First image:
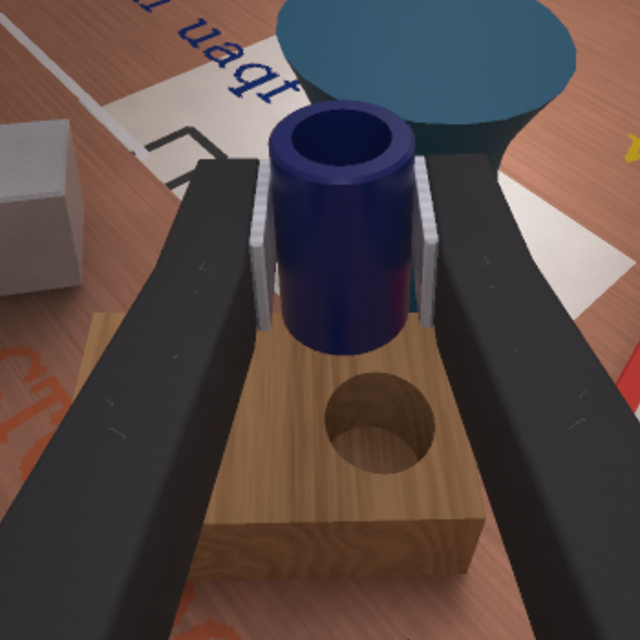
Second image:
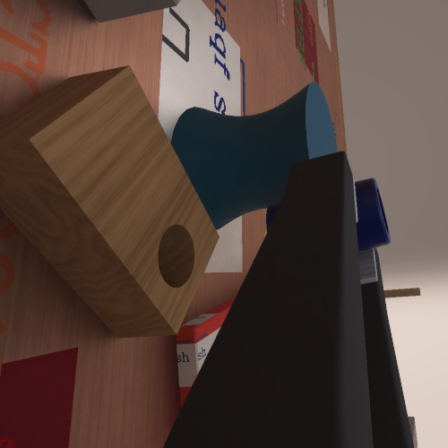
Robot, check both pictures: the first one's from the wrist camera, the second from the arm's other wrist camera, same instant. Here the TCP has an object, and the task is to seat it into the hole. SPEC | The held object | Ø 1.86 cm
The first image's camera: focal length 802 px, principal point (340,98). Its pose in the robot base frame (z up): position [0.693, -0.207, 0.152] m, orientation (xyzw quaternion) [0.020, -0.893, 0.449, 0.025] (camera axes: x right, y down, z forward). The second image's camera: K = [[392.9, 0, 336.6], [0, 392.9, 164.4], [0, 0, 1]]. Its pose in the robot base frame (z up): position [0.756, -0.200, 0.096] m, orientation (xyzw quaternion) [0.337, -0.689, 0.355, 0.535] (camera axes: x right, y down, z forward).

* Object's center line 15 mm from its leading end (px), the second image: (330,222)
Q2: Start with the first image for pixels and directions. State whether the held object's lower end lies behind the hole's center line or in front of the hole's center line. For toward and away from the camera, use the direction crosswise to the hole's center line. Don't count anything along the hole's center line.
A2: In front
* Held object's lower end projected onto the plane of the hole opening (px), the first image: (330,446)
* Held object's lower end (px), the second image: (279,234)
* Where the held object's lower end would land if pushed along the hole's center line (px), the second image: (158,246)
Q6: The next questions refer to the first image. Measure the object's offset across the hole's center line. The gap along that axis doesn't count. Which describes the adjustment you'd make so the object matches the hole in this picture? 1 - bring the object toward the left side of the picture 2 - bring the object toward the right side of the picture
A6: 2
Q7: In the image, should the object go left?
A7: No
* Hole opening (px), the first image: (379,420)
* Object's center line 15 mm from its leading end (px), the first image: (343,225)
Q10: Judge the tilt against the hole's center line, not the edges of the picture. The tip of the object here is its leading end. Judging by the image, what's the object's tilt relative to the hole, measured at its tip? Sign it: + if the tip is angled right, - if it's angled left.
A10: 5°
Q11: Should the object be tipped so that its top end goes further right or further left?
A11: right
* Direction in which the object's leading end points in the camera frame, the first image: [0.02, 0.85, 0.52]
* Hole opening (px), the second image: (177,255)
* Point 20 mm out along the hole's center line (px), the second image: (235,249)
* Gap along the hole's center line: 3.8 cm
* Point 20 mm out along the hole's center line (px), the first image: (391,352)
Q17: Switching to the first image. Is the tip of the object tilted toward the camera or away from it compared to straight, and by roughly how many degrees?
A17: Toward the camera, 5°
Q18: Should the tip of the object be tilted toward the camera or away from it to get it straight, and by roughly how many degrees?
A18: Away from the camera, 5°
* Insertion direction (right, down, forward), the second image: [-0.98, 0.13, 0.18]
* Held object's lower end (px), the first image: (344,305)
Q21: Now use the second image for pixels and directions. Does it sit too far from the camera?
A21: No.
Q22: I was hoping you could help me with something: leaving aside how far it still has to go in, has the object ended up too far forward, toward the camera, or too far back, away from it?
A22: forward
